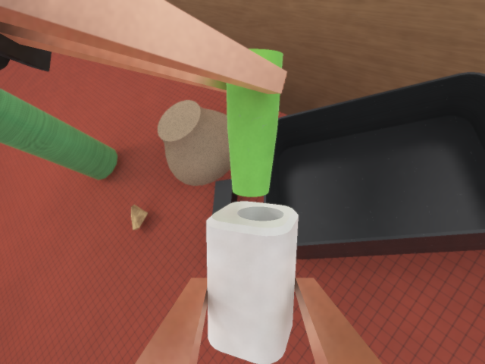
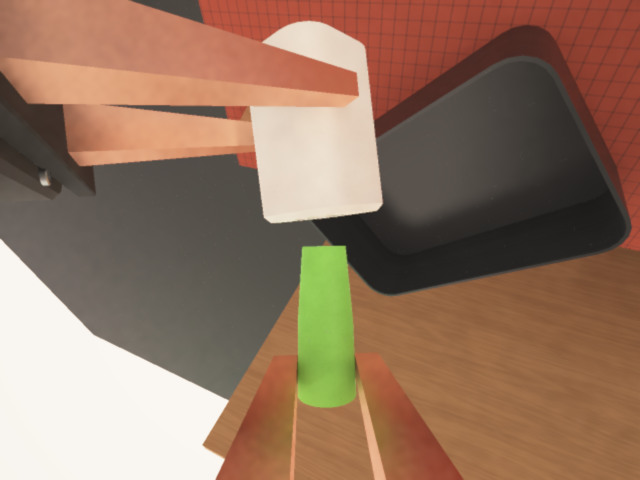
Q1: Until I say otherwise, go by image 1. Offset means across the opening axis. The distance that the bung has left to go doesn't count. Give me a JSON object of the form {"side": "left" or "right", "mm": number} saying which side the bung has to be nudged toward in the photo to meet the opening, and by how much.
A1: {"side": "right", "mm": 3.5}

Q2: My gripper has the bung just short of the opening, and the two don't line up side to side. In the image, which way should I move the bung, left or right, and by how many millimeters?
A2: Right, 3.5 mm

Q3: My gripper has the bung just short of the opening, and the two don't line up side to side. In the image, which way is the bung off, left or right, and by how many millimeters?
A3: Left, 3.5 mm

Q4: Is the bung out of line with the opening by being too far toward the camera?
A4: Yes

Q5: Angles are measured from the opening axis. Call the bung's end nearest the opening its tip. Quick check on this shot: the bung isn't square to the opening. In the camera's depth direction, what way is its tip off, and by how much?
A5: Away from the camera, 6°

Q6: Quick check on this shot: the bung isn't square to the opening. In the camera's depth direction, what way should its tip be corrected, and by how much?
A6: Toward the camera, 6°
